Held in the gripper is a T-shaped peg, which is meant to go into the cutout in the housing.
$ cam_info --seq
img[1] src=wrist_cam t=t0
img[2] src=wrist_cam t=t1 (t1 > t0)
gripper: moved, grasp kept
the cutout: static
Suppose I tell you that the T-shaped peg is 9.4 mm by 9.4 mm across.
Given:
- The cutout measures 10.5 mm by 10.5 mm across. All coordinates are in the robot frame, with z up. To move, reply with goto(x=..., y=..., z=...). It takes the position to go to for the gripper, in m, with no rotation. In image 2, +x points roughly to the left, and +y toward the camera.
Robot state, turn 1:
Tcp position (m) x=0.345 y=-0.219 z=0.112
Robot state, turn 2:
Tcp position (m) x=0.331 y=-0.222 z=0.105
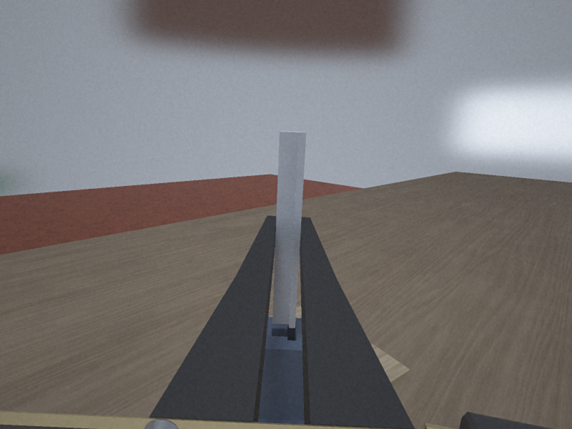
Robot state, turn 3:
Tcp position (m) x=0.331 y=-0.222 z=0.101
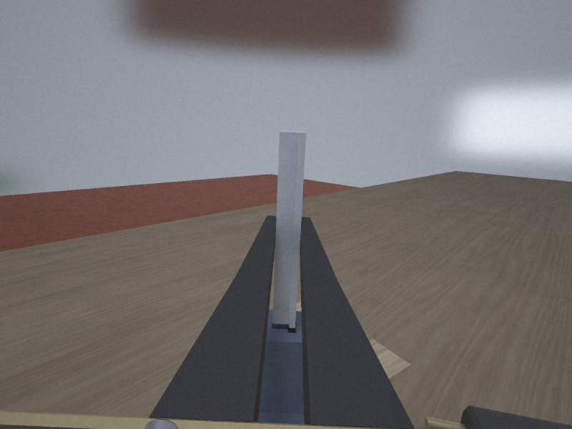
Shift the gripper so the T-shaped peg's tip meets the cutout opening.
goto(x=0.331, y=-0.226, z=0.097)
